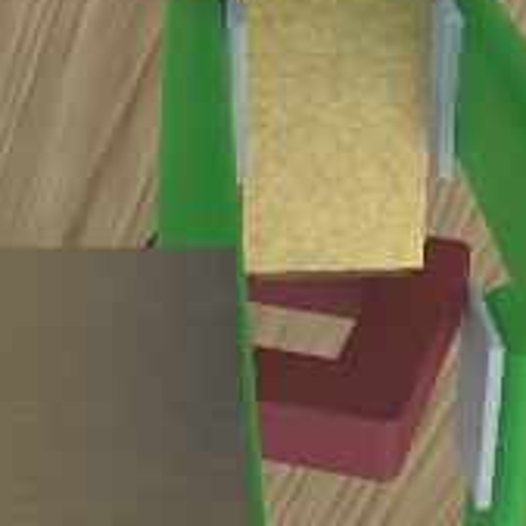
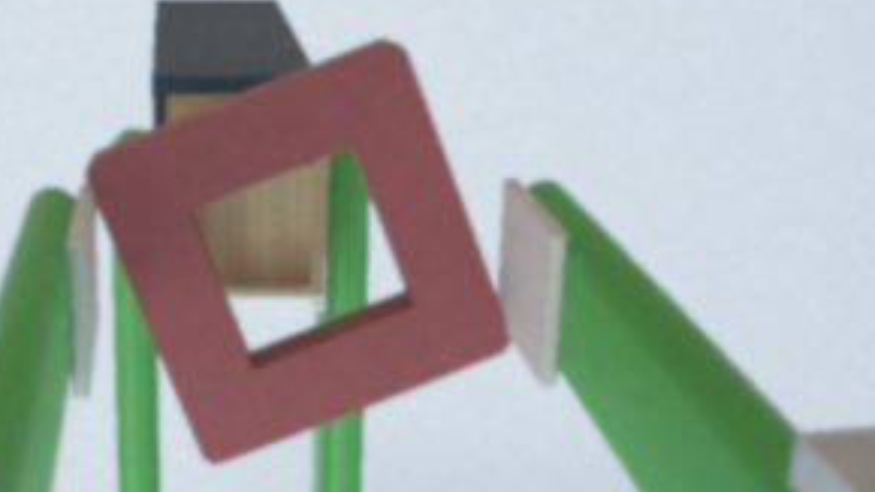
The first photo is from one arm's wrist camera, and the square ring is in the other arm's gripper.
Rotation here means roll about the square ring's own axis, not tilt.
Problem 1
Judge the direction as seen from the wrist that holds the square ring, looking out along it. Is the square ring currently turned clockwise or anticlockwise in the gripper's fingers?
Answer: Anticlockwise
